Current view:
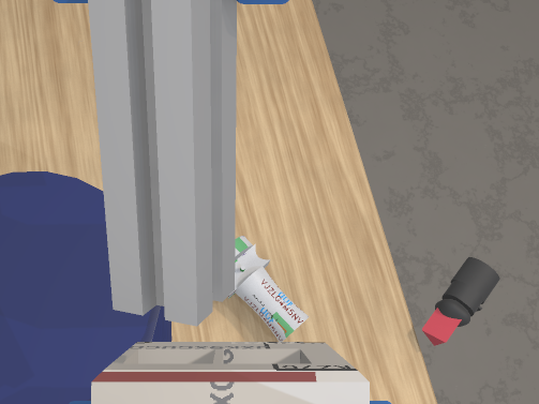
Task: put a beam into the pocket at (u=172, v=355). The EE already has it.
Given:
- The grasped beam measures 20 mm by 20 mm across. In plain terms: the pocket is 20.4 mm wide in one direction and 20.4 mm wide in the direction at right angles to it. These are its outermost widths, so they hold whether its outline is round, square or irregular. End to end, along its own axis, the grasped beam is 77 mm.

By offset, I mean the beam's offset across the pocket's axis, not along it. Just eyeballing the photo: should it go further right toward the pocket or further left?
It should go further left.

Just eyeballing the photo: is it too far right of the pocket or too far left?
It's too far right.

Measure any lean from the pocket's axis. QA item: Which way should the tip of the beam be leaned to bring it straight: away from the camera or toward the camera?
The tip should be leaned 20° toward the camera.

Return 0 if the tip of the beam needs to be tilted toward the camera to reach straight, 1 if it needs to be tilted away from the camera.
0

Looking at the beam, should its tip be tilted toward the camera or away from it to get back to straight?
toward

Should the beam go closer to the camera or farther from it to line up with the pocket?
Farther

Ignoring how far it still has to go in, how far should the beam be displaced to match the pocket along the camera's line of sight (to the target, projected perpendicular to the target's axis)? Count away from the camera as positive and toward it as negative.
+11.4 mm

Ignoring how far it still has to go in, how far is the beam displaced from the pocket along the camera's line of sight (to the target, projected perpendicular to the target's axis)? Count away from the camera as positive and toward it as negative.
-11.4 mm

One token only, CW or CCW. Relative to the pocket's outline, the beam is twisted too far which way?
CW

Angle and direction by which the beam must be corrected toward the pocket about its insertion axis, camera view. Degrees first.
22° counterclockwise

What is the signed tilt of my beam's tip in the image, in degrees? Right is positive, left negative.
2°

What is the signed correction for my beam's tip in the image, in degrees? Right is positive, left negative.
-2°

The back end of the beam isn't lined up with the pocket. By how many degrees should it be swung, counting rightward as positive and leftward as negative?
+2°
